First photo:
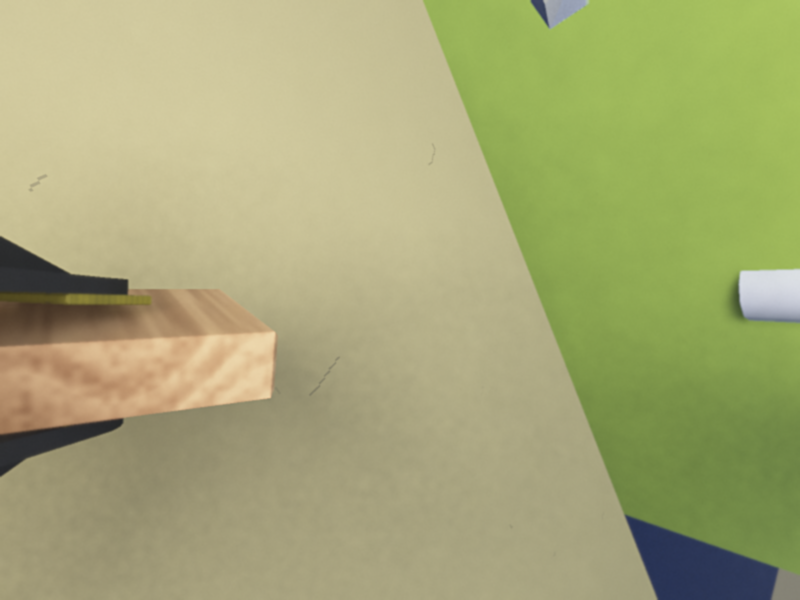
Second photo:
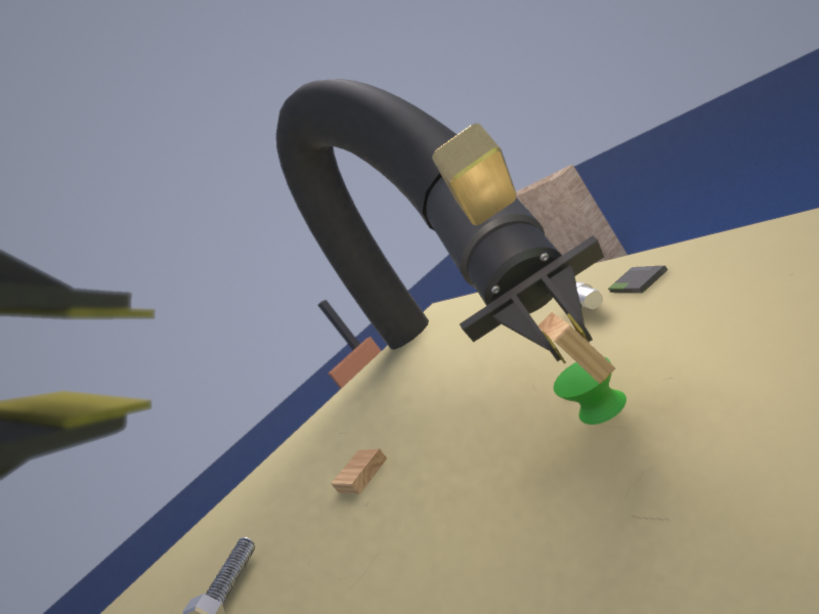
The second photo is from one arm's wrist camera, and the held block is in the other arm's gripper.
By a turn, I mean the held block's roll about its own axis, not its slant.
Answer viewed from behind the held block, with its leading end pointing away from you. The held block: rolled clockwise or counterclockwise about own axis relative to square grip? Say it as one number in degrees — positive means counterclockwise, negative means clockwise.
-12
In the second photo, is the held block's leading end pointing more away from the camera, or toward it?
Toward
